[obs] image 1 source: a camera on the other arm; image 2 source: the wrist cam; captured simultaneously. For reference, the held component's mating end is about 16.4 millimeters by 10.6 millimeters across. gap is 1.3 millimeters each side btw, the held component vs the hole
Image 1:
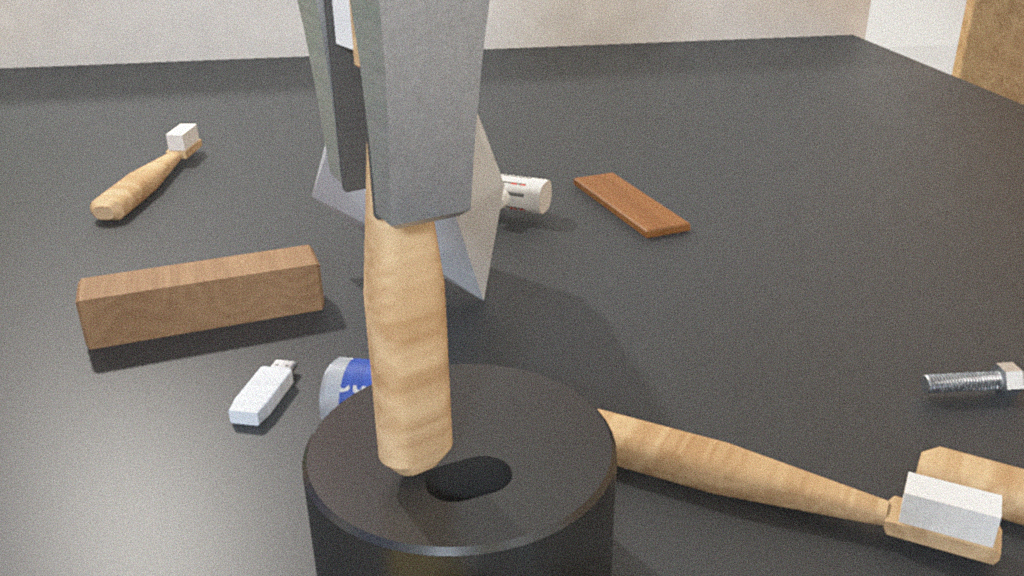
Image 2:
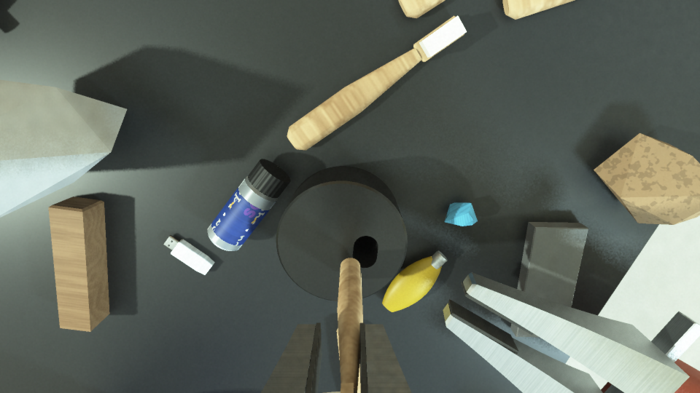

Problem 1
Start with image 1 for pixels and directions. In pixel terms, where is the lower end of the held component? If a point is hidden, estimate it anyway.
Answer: [417, 463]
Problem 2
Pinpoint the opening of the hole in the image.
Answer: [469, 478]
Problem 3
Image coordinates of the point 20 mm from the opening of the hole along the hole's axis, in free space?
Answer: [465, 399]
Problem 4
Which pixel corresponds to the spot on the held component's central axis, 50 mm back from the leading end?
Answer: [401, 252]
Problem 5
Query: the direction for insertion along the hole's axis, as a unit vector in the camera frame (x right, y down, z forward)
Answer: [0.01, 0.90, 0.44]
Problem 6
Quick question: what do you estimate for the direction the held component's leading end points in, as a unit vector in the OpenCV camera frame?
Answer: [0.01, 0.90, 0.44]
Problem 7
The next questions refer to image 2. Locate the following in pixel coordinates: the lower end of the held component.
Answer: [350, 268]
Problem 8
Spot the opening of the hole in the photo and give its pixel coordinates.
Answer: [365, 252]
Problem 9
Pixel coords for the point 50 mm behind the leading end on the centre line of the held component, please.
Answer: [350, 325]
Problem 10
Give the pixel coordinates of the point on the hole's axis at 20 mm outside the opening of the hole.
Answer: [366, 269]
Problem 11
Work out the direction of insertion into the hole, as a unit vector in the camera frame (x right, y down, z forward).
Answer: [0.00, -0.29, 0.96]
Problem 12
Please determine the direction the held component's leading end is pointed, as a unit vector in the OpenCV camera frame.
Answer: [0.00, -0.29, 0.96]
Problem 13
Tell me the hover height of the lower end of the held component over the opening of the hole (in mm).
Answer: 2.0 mm
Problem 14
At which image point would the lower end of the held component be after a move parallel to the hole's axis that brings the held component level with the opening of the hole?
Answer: [351, 266]
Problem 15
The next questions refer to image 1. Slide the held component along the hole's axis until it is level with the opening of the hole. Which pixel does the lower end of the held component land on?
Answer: [417, 471]
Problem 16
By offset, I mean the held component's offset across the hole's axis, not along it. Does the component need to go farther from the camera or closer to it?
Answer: Closer to the camera, by 3.8 mm.
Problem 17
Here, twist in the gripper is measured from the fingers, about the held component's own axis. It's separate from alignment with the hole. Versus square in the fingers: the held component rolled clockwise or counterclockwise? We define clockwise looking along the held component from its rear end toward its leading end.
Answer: Counterclockwise
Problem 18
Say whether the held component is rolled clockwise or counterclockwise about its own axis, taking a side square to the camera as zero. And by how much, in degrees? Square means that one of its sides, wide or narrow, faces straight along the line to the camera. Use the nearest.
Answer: Counterclockwise, 27°
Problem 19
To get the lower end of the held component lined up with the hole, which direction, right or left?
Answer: Right
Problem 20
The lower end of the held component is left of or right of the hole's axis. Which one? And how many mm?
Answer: Left, 10.9 mm
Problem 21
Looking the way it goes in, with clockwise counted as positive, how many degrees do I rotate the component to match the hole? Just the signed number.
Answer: +11
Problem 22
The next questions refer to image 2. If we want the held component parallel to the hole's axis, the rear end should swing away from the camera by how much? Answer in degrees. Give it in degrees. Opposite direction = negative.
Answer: 0
